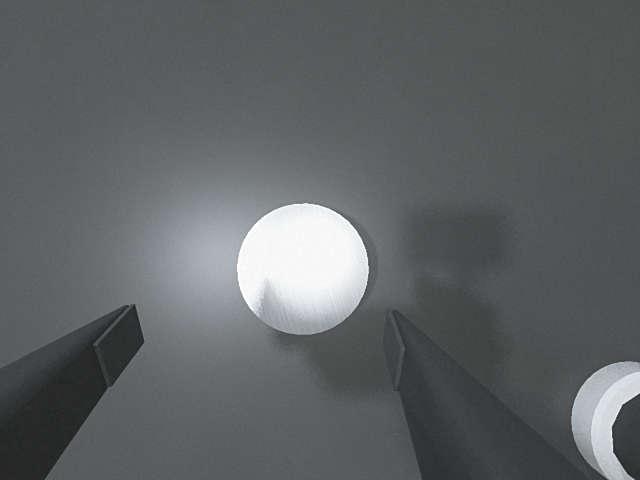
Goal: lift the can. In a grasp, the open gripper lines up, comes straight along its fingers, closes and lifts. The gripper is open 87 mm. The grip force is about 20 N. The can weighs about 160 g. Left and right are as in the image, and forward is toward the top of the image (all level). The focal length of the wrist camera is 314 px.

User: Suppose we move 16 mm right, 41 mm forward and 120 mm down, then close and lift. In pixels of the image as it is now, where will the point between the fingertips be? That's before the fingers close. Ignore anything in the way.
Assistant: [312, 231]

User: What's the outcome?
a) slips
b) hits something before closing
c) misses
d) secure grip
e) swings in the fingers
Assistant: b

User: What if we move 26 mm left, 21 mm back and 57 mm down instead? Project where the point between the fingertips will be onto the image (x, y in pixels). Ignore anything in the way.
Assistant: [233, 339]

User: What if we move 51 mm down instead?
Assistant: [279, 301]

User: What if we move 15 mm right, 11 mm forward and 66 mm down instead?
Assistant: [309, 278]

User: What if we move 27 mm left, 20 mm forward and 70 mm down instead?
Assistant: [237, 262]
